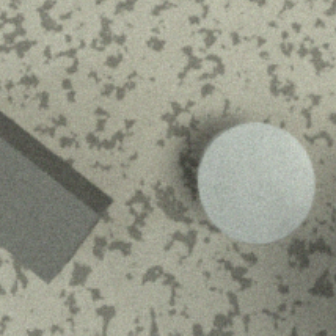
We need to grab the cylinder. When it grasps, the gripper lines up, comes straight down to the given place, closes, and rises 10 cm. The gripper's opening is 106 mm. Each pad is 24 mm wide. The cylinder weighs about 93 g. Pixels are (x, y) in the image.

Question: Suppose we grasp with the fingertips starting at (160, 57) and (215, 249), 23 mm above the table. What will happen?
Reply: A finger catches its edge, and pushes it aside.
